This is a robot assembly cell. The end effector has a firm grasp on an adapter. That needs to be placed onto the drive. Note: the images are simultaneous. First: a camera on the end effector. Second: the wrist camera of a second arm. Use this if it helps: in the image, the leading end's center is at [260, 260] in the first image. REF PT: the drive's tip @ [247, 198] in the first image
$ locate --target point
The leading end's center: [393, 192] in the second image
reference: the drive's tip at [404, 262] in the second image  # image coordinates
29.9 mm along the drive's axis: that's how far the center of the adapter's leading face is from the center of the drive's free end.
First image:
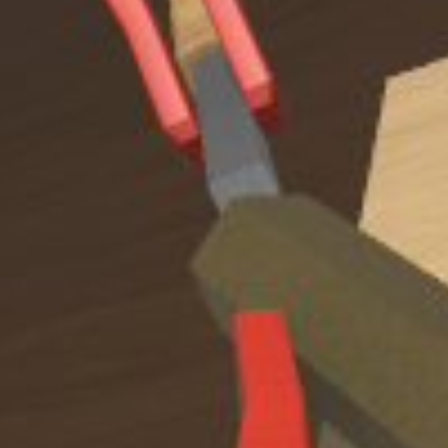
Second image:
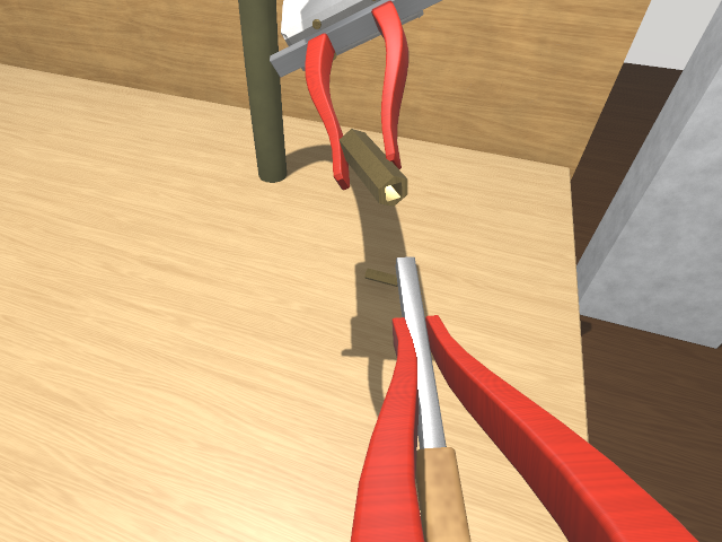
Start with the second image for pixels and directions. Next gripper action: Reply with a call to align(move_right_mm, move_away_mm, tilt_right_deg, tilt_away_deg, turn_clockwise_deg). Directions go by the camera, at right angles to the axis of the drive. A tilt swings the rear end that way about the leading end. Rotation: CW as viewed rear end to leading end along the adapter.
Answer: align(0.2, 3.6, 20, -9, -1)
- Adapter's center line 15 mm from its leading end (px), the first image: [343, 322]
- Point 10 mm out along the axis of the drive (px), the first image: [254, 228]
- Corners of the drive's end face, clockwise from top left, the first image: [207, 185], [262, 159], [287, 212], [232, 237]
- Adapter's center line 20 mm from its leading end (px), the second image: [372, 166]
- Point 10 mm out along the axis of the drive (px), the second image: [401, 239]
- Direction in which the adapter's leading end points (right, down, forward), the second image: [0.37, 0.65, -0.67]
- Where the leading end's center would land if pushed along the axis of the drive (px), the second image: [403, 256]
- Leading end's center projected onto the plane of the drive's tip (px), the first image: [239, 166]
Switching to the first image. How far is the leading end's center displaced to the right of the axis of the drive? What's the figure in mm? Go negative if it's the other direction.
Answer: -0.1
